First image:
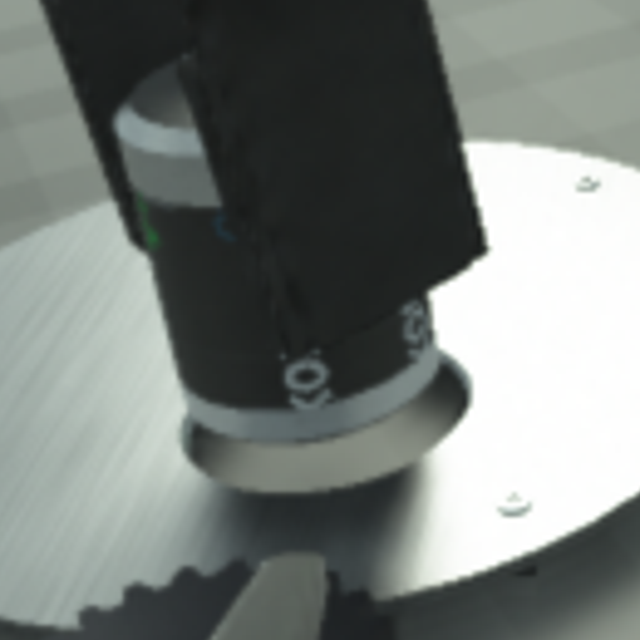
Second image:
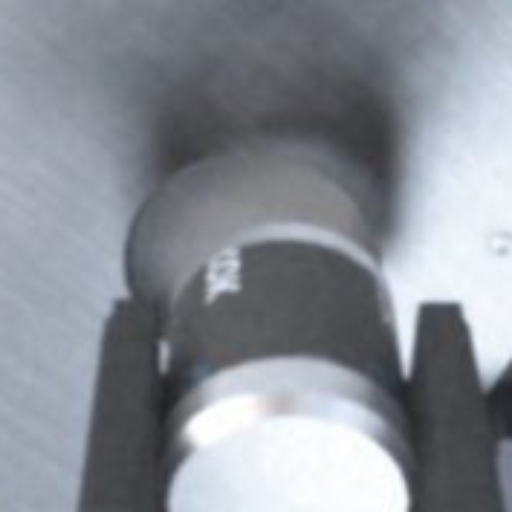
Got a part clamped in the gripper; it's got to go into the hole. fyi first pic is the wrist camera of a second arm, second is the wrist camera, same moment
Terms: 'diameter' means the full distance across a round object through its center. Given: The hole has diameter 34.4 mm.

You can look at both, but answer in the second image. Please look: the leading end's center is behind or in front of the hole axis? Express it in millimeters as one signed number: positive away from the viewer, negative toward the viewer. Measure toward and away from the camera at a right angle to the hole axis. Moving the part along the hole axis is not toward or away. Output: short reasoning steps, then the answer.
The second image: leading end at (282, 312), hole at (251, 269)
The first image: leading end at (315, 384), hole at (327, 408)
Let g be the gap along the axis, d the offset away from the second image's camera, and s the offset to the right in the second image
s ≈ 4.2 mm
In the second image it looks 5.9 mm out along the axis: 0.54 g + 0.84 d - 0.02 s = 5.9
In the first image it looks 3.1 mm out along the axis: 0.87 g - 0.21 d - 0.45 s = 3.1
Solving: g = 6.5 mm, d = 3.0 mm
So: 3.0
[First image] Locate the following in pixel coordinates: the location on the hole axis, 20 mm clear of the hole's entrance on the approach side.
(298, 263)
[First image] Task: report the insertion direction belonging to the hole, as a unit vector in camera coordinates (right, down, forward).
[0.12, 0.86, 0.49]
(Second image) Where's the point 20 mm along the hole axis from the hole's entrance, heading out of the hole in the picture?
(251, 354)
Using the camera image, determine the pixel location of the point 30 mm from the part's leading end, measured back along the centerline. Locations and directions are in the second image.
(286, 457)
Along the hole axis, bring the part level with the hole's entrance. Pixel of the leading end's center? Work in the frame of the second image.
(281, 286)
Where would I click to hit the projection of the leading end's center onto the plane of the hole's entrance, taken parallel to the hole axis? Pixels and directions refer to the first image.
(324, 430)
